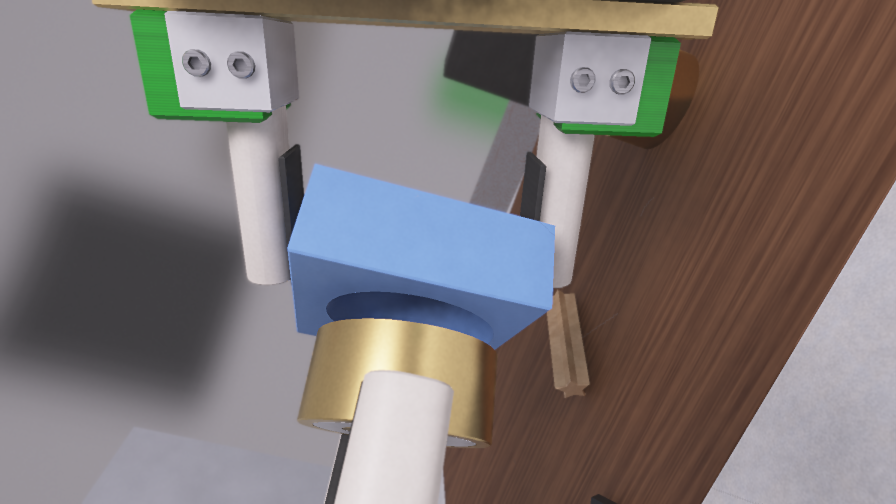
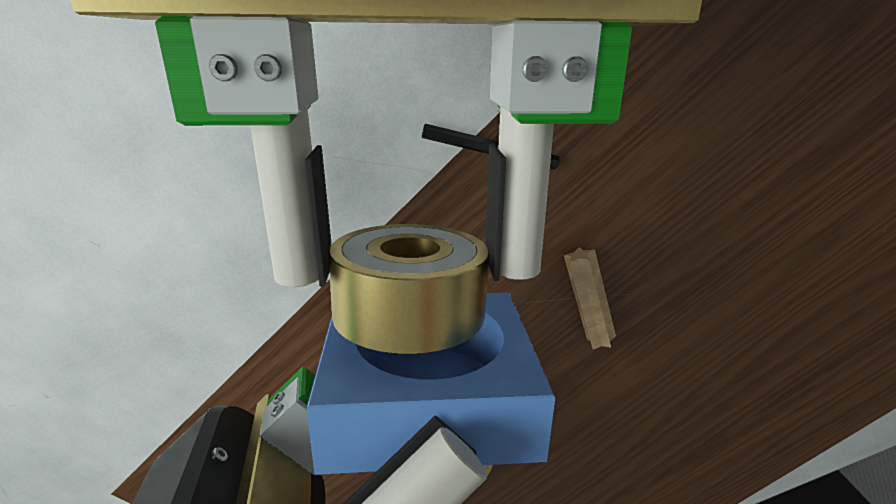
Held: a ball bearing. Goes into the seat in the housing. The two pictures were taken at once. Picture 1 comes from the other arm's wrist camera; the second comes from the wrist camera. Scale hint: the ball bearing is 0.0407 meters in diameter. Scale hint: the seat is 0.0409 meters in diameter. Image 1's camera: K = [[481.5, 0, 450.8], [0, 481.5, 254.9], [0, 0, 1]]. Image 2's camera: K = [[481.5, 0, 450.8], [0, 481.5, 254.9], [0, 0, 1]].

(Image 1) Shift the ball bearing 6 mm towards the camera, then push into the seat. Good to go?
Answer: Not yet. That move goes the wrong way. Shift the ball bearing 6 mm away from the camera. Then guide it straight in.
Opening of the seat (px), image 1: (410, 325)
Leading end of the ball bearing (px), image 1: (407, 348)
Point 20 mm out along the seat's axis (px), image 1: (395, 409)
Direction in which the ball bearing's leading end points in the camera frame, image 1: [0.11, -0.90, 0.43]
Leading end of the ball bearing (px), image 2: (409, 312)
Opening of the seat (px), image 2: (430, 333)
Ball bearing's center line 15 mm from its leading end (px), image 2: (410, 260)
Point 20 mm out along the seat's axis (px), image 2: (430, 268)
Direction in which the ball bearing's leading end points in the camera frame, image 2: [-0.04, 0.93, 0.36]
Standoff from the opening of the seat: 7 mm
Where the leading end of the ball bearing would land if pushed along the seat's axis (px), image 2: (409, 334)
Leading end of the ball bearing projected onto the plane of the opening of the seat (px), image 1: (413, 318)
